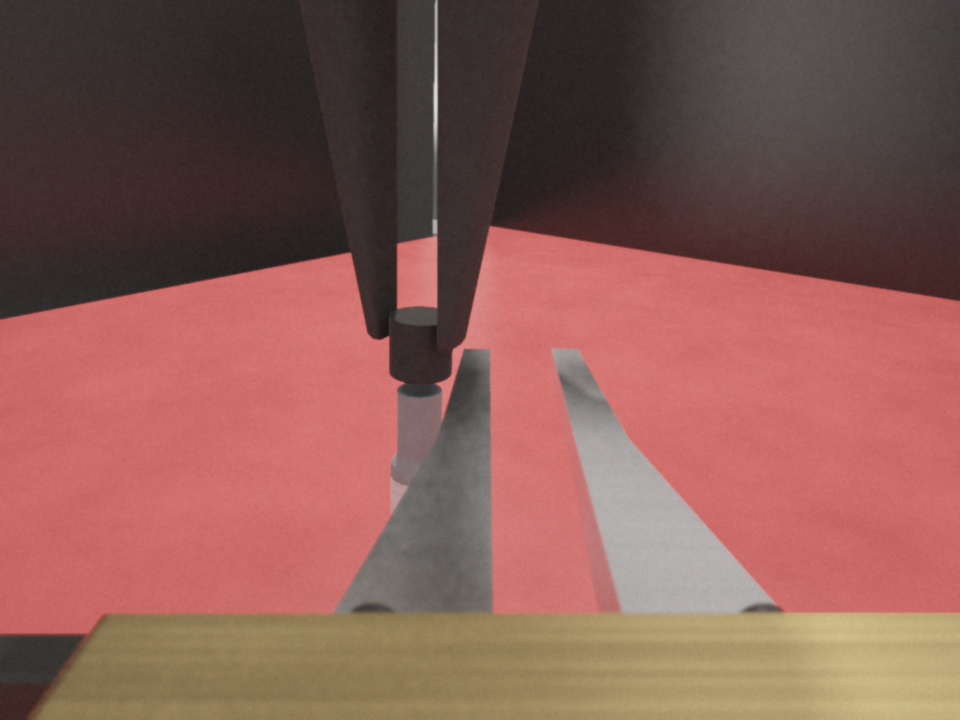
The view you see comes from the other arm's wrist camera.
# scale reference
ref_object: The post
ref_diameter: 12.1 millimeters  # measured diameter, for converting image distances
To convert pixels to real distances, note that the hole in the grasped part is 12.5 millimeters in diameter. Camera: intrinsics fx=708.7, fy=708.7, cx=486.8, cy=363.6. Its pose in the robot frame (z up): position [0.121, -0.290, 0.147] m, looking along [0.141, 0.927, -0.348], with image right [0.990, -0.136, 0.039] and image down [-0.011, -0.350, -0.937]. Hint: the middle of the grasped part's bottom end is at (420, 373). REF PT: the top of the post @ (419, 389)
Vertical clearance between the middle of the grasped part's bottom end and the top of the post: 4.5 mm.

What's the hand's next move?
It's lined up and straight, so guide it straight on.
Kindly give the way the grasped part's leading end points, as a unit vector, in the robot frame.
[-0.01, 0.01, -1.00]
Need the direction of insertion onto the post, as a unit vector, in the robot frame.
[0.00, 0.00, -1.00]
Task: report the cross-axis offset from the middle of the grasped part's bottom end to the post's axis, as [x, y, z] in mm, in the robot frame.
[-0.2, -0.1, 0.0]
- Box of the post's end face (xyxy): [396, 380, 442, 398]
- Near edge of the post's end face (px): (419, 398)
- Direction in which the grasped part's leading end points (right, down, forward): [-0.05, 0.93, 0.36]
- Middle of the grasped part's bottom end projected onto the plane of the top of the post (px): (420, 388)
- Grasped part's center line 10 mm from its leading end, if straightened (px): (420, 336)
